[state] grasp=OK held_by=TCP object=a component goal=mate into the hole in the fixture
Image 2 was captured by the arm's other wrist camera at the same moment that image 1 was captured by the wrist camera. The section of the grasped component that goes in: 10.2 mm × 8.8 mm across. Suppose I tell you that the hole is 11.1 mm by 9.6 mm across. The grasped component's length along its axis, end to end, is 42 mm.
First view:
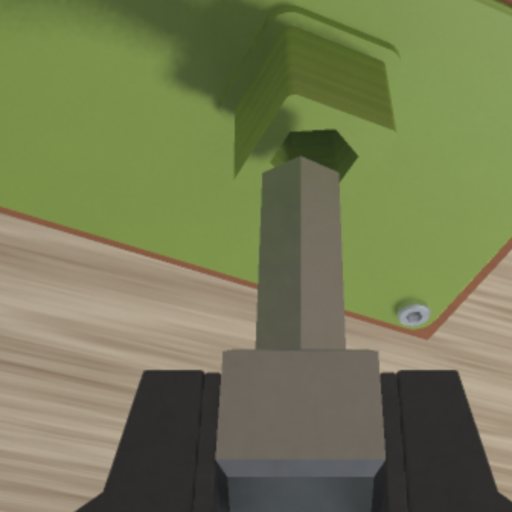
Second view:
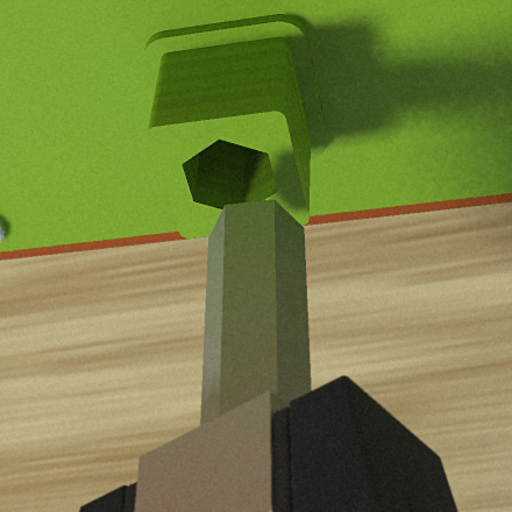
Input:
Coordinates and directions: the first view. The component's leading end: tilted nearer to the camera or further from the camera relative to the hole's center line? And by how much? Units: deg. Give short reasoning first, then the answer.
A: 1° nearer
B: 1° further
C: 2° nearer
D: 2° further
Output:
Leading end at [300, 185]
30 mm back along its center line: [300, 398]
If it were straight, that would be at [313, 402]
The difference has a component of 4.9 px nearer to the camera
At about 6.03 px/mm, that's 4.9 / 6.03 = 0.8 mm
Its back end leans asin(0.8 / 30) = 2° that way, so its leading end points further from the camera
Answer: D
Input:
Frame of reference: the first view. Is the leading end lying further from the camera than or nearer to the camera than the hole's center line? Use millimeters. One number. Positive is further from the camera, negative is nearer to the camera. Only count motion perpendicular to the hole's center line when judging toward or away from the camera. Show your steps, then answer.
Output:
The first view: leading end at [300, 185], hole at [314, 159]
The second view: leading end at [256, 229], hole at [230, 178]
Let g be the gap along the axis, d the offset away from the first view's camera, and s the offset to the right in the first view
s ≈ -1.9 mm
In the first view it looks 3.0 mm out along the axis: 0.68 g + 0.73 d + 0.01 s = 3.0
In the second view it looks 5.2 mm out along the axis: 0.66 g - 0.52 d + 0.55 s = 5.2
Solving: g = 7.3 mm, d = -2.7 mm
Answer: -2.7
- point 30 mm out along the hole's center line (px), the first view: [329, 356]
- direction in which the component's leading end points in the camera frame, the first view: [0.00, -0.66, 0.75]
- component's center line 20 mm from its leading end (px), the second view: [256, 376]
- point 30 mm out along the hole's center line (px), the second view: [208, 393]
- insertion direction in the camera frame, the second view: [0.05, -0.66, 0.75]
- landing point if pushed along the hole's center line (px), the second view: [259, 184]
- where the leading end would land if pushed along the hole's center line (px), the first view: [298, 144]
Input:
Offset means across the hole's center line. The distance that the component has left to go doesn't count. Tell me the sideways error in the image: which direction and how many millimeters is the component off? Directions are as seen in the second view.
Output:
Right, 3.3 mm
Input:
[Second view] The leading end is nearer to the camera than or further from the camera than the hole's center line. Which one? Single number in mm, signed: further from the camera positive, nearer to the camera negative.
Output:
0.6
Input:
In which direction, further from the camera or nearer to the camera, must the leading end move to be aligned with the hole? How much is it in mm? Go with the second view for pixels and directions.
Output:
0.6 mm nearer
